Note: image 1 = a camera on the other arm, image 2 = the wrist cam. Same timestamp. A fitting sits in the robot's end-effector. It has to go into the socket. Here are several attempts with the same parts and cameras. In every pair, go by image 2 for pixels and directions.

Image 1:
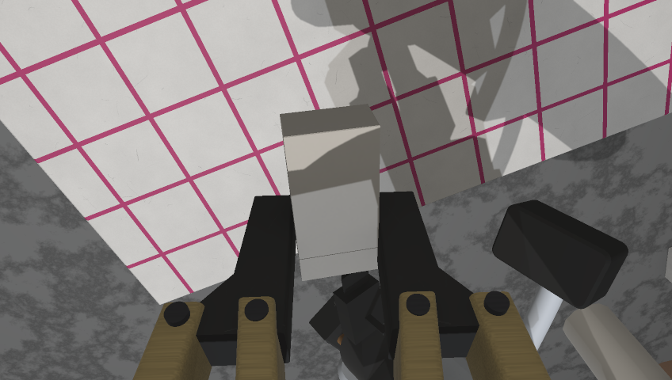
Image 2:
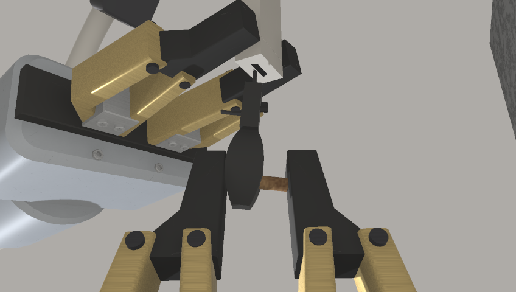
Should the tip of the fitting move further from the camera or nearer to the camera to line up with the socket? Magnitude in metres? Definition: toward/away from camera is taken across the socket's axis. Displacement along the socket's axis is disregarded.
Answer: 0.004 m further
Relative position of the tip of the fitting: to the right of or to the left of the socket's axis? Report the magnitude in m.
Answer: 0.002 m left
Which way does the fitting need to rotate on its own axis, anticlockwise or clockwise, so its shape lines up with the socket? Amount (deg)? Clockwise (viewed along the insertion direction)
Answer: 27° anticlockwise
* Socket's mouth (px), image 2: (260, 70)
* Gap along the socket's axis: 0.005 m

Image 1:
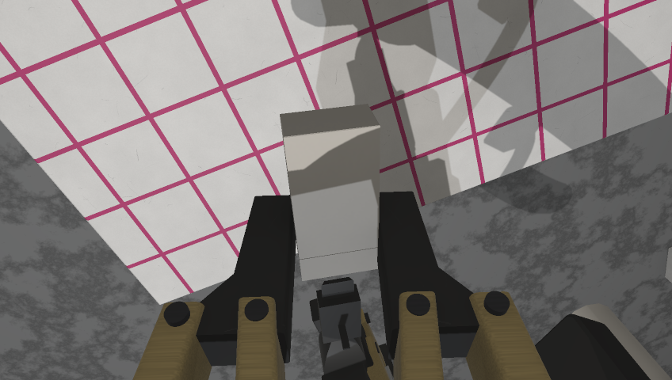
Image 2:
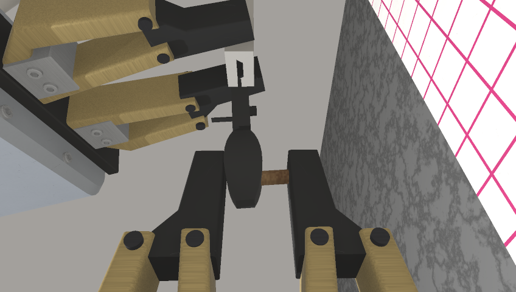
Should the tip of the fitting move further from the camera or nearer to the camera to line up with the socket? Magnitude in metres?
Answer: 0.000 m
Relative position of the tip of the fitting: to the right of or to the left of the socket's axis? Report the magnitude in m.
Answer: 0.000 m
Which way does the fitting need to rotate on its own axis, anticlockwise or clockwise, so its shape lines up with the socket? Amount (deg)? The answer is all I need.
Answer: 0°
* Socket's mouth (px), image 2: (240, 70)
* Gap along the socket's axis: 0.008 m

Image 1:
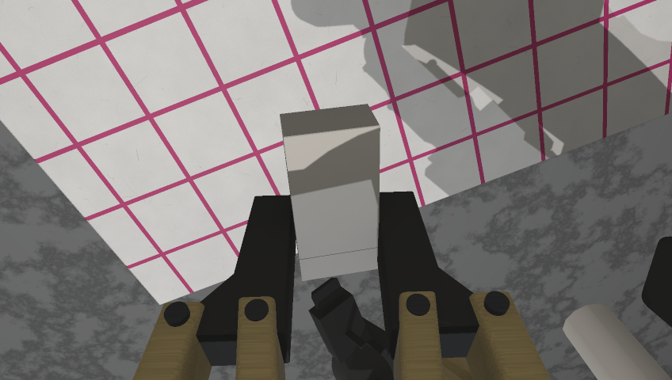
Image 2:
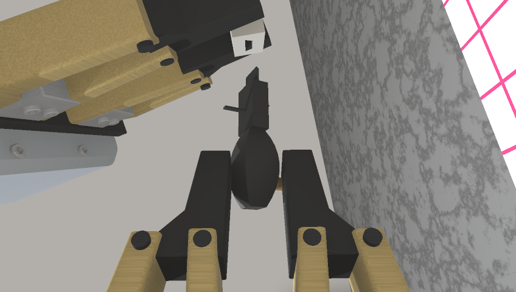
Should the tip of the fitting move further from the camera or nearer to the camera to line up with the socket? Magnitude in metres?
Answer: 0.004 m nearer
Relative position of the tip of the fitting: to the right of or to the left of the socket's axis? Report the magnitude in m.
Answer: 0.000 m
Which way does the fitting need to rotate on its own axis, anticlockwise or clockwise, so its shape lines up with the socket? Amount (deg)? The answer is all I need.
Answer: 26° anticlockwise
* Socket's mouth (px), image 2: (248, 45)
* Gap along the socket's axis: 0.008 m

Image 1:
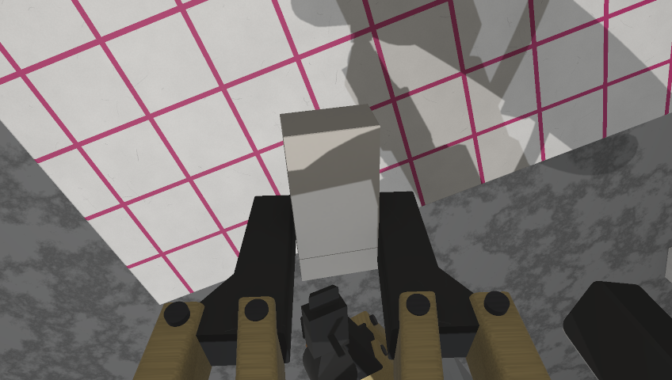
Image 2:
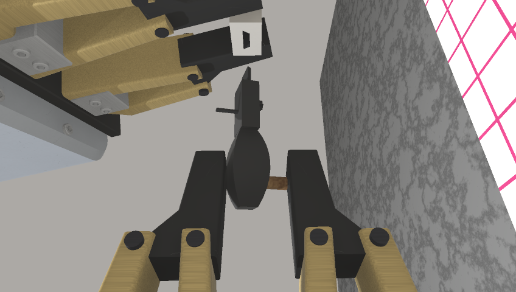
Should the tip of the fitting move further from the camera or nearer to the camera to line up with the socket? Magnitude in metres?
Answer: 0.004 m nearer
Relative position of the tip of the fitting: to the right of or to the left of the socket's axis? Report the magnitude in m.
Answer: 0.000 m
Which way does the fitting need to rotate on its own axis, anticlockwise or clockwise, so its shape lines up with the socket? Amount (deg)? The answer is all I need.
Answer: 16° anticlockwise
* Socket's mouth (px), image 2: (246, 40)
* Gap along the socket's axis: 0.010 m

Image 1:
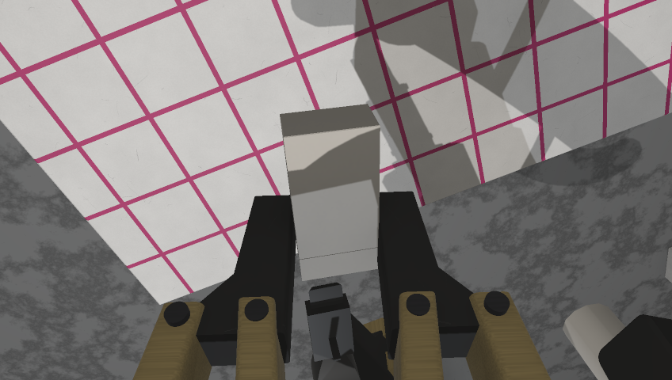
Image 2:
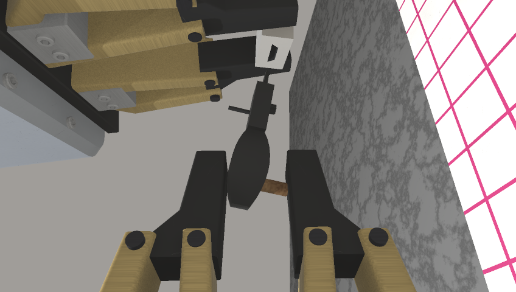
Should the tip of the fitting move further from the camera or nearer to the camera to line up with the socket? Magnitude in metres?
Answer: 0.004 m nearer
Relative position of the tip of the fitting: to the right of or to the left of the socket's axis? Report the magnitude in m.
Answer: 0.002 m left
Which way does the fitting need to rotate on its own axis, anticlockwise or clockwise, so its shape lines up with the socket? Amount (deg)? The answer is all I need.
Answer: 1° anticlockwise
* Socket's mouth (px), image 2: (272, 53)
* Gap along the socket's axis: 0.007 m

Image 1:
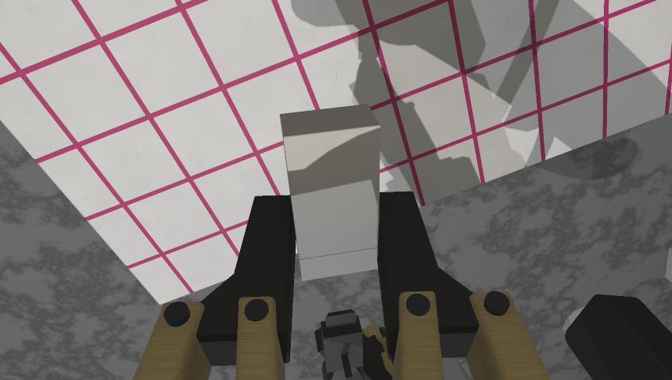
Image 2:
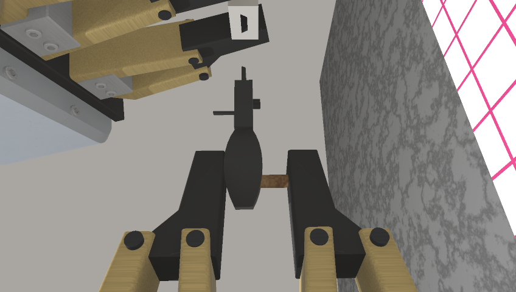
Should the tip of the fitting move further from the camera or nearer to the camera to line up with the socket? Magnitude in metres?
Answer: 0.000 m
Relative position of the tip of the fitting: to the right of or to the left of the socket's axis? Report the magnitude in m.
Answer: 0.000 m
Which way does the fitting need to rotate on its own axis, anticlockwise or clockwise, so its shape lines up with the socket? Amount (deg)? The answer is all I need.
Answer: 0°
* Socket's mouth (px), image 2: (244, 23)
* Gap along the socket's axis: 0.021 m
